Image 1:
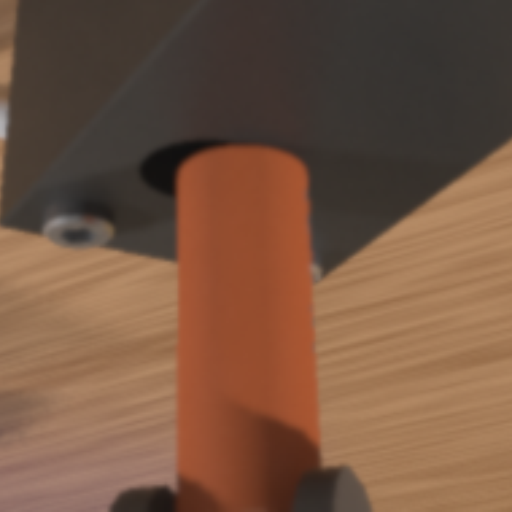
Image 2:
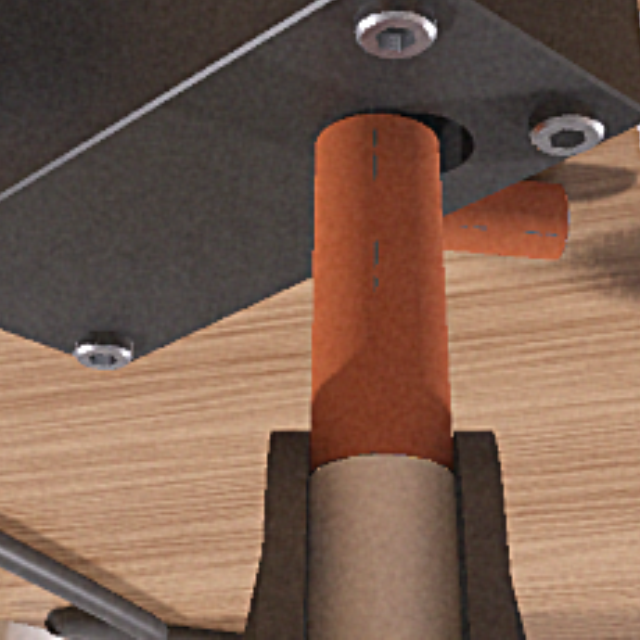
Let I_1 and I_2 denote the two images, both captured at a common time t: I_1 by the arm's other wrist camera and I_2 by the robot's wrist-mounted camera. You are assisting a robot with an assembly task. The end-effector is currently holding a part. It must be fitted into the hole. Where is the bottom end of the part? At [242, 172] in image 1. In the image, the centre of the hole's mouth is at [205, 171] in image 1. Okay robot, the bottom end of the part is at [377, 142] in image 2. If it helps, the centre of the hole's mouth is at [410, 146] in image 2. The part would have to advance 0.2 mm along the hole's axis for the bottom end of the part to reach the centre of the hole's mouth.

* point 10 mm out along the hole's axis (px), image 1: [205, 288]
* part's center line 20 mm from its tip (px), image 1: [247, 421]
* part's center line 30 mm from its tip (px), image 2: [382, 515]
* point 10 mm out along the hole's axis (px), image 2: [413, 255]
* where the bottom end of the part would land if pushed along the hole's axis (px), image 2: [377, 141]
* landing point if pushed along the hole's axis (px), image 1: [242, 170]
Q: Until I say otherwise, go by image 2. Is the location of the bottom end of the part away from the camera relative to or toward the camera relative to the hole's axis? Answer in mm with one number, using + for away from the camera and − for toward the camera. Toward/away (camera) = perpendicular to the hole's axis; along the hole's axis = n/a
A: -1.0
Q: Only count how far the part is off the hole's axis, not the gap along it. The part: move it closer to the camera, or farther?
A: Farther
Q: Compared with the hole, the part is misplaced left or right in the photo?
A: Left
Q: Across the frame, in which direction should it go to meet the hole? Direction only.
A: right
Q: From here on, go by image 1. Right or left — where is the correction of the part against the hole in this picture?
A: Left
